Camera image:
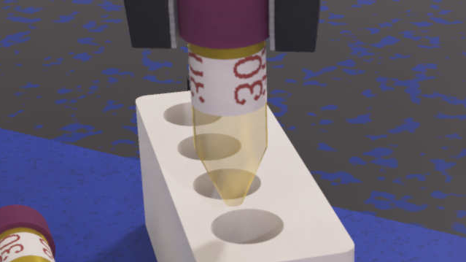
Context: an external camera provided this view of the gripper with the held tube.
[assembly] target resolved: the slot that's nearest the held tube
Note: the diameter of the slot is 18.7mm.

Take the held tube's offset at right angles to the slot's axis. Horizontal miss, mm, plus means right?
-3.2 mm
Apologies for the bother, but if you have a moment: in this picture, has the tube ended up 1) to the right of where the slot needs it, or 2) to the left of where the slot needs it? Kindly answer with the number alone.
2
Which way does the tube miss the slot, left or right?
left
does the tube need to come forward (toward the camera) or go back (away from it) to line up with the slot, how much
back, 1.0 mm
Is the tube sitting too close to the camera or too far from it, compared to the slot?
Too close
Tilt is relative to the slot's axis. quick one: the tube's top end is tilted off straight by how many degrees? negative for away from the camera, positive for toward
+2.5°
